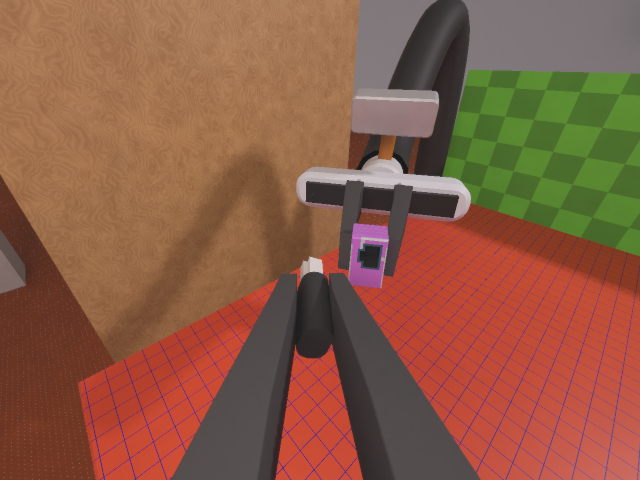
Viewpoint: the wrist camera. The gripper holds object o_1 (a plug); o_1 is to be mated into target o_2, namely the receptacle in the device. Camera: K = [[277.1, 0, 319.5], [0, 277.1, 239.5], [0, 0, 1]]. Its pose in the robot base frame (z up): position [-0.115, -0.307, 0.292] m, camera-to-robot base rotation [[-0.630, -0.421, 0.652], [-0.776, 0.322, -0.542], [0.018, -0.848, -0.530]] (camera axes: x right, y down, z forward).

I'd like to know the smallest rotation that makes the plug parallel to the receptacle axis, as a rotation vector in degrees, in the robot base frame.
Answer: [2, 3, -12]
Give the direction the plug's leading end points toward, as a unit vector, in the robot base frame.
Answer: [0.80, -0.60, -0.02]
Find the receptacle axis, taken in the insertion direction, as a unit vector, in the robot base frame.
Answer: [0.66, -0.75, -0.08]
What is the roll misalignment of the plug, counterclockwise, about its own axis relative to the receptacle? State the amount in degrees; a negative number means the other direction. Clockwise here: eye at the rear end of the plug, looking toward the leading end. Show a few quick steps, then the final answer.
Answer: Across its leading end, its midline runs from (303, 264) to (320, 269)
Matched to the receptacle, that would run from (303, 266) to (320, 266)
So it's rolled about 19° clockwise
Final answer: -19
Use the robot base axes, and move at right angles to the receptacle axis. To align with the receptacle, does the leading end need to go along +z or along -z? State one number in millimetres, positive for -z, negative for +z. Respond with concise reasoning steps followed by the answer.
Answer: Move right ≈ 28.7 mm, along [-0.75, -0.65, -0.09]
Move farther from the camera ≈ -10.4 mm, along [0.02, 0.12, -0.99]
z: 28.7 × -0.09 + -10.4 × -0.99 = 7.7 mm
Final answer: -7.7
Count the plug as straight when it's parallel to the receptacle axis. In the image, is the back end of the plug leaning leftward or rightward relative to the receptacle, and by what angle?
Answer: Rightward, 12°
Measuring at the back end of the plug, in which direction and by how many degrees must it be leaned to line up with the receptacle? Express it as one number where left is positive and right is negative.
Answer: +12°
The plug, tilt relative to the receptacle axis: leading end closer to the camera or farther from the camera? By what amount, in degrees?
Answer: closer, 2°
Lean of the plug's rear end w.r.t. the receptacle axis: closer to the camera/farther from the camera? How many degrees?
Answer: farther, 2°
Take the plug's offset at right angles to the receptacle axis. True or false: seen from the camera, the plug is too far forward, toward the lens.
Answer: False
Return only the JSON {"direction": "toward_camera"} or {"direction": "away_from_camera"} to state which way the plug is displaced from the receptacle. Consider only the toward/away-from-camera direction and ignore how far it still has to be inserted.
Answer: {"direction": "away_from_camera"}
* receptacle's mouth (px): (371, 256)
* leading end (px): (312, 266)
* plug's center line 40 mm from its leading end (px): (314, 327)
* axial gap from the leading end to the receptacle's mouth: 3.7 mm
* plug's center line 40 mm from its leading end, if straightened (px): (292, 321)
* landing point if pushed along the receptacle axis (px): (313, 263)
